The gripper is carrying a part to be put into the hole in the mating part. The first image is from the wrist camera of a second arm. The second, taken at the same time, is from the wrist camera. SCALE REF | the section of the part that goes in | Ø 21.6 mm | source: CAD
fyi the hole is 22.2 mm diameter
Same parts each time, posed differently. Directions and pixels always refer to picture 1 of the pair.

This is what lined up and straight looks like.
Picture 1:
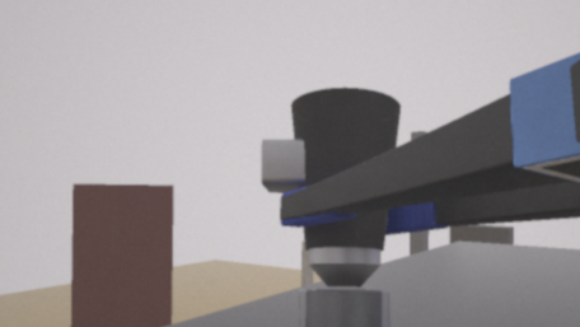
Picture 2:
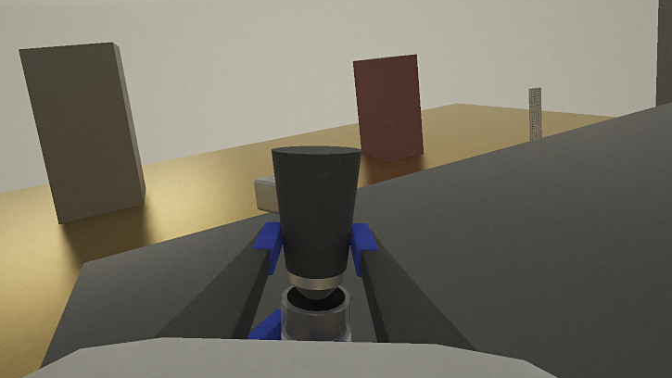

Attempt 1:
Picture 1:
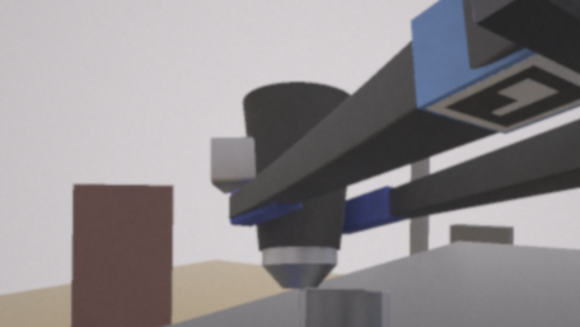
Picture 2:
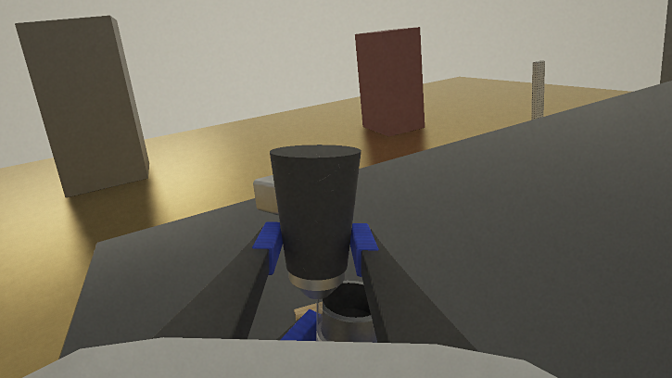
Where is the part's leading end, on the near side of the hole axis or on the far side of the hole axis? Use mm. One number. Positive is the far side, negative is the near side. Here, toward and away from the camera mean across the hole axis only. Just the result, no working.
-4.6

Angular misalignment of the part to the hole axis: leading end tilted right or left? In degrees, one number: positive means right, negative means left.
+2
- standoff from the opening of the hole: 0.3 mm
